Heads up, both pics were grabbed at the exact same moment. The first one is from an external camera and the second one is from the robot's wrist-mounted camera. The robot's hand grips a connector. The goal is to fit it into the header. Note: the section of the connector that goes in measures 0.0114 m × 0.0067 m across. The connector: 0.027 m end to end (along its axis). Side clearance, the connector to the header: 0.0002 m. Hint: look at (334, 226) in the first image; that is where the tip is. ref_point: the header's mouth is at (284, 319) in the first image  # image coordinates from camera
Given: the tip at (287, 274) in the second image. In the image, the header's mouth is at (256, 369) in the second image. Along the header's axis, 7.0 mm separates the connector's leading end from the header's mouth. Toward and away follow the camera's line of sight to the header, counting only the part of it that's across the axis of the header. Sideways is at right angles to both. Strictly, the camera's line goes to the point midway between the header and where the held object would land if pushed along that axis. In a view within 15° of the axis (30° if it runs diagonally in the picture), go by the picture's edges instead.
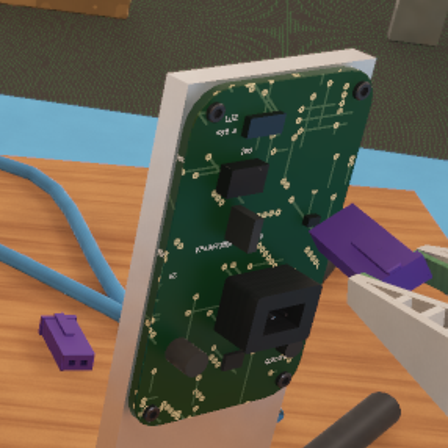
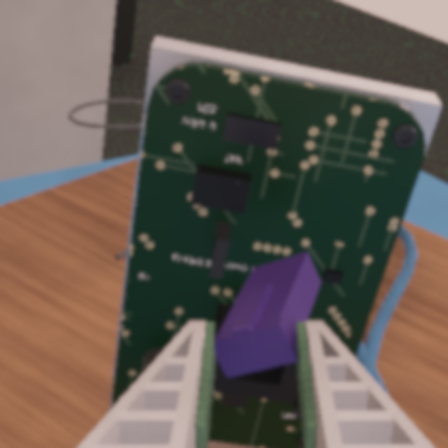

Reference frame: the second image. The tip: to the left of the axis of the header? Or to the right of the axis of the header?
Right
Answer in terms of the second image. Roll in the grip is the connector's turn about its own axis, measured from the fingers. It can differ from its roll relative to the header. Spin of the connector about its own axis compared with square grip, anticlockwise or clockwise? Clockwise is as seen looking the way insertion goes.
Anticlockwise
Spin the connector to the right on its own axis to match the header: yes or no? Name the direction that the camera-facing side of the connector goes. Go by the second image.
Yes
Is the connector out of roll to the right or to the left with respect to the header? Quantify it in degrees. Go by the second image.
Left, 37°
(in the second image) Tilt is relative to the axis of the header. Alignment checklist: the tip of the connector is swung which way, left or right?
right
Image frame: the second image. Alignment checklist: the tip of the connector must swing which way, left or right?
left
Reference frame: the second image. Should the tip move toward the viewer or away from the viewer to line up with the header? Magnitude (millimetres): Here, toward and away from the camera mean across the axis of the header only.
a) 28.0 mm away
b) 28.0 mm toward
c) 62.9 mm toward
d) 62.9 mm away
a
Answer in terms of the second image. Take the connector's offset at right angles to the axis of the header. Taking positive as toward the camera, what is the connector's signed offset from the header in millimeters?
+28.0 mm
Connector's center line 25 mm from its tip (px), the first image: (396, 279)
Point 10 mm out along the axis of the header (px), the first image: (313, 339)
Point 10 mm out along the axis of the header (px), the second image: (256, 399)
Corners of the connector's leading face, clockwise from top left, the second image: (253, 267), (307, 251), (321, 281), (267, 296)
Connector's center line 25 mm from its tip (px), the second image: (254, 346)
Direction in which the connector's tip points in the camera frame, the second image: [0.24, -0.52, 0.82]
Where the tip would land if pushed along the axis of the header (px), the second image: (286, 256)
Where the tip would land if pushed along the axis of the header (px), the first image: (312, 213)
